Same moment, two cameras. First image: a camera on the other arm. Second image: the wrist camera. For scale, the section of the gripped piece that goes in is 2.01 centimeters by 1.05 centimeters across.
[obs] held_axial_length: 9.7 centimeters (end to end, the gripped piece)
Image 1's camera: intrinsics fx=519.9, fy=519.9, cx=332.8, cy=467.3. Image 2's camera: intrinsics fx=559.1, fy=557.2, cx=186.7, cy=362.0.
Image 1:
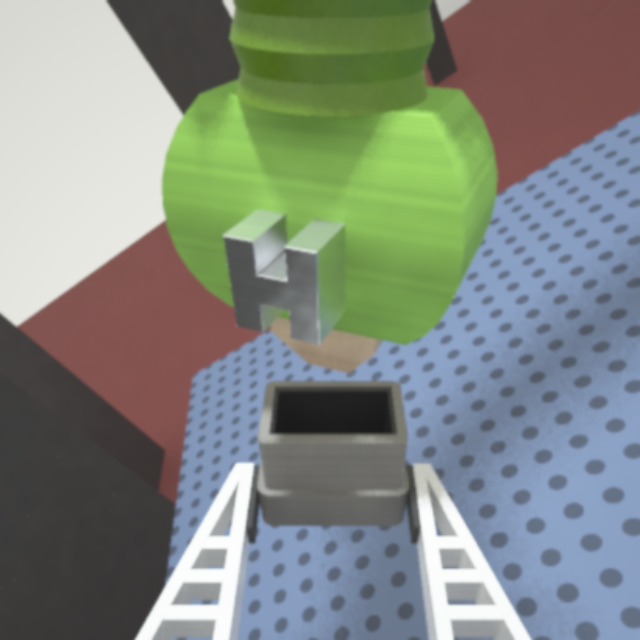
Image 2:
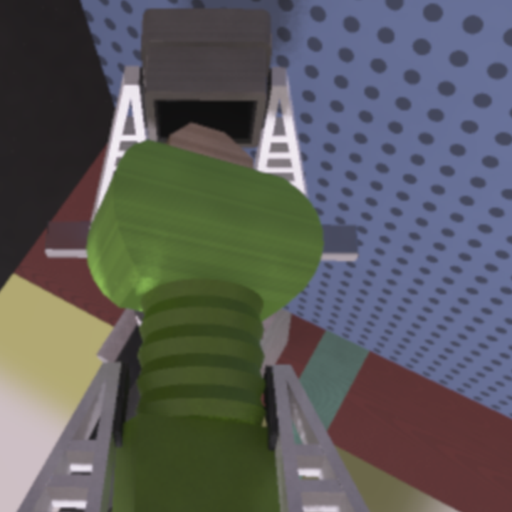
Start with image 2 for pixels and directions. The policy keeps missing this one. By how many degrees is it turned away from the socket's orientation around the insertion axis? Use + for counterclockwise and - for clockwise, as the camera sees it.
-22°
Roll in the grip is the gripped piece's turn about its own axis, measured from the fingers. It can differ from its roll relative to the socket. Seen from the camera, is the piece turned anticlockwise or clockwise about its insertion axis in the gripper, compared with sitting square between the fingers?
Clockwise
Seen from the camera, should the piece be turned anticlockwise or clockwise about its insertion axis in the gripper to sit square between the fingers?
Anticlockwise
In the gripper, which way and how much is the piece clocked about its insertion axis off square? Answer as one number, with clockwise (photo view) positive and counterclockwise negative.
22°
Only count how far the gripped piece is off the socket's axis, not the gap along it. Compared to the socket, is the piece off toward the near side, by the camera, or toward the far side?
Toward the near side, 5.0 mm.
